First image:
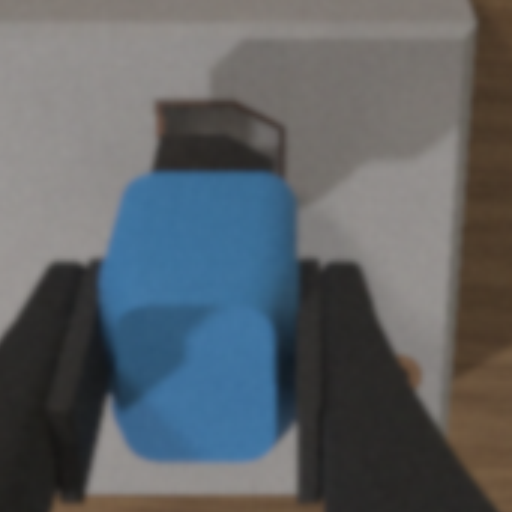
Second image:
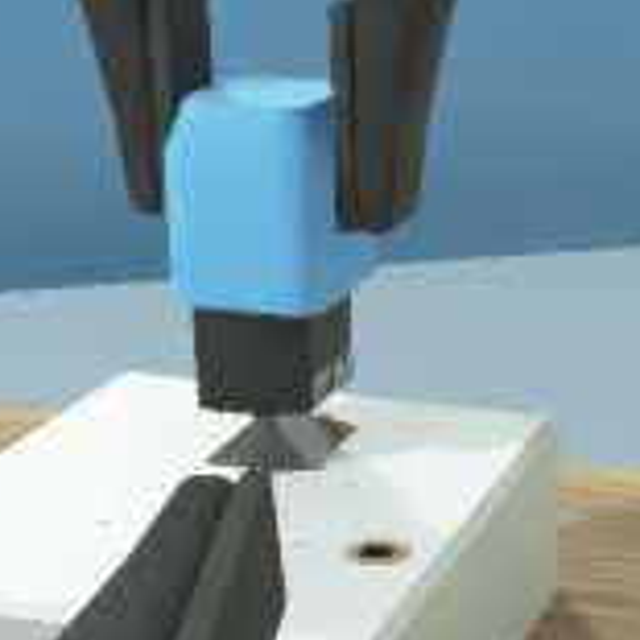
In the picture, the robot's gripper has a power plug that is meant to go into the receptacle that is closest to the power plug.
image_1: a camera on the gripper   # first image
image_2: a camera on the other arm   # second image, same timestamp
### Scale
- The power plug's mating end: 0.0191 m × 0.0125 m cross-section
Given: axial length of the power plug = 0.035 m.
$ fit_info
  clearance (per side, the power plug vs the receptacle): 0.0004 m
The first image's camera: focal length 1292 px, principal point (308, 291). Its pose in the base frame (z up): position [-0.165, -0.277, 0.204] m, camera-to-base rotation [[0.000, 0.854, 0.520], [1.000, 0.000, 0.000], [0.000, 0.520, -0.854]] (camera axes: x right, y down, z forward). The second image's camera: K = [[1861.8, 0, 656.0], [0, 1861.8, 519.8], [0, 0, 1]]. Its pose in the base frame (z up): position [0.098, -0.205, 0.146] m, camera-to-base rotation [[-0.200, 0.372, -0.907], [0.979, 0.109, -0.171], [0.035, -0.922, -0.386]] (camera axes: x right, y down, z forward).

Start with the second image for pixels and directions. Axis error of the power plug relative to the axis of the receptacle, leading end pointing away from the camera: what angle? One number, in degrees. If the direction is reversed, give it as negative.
0
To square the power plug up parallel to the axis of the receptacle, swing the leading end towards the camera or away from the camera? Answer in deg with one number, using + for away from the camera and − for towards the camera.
0
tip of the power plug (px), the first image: (219, 210)
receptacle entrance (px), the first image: (222, 183)
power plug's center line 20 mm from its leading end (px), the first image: (207, 302)
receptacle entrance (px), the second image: (285, 441)
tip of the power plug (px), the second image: (282, 390)
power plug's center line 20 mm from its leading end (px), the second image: (275, 223)
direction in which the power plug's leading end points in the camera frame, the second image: [-0.04, 0.92, 0.38]
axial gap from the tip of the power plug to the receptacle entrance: 6.4 mm
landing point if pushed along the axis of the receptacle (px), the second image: (284, 442)
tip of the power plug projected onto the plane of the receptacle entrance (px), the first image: (222, 185)
